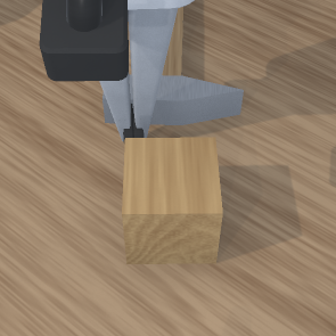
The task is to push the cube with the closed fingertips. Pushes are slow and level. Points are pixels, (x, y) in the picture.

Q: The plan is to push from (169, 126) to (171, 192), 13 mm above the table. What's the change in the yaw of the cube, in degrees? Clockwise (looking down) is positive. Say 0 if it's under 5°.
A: 0
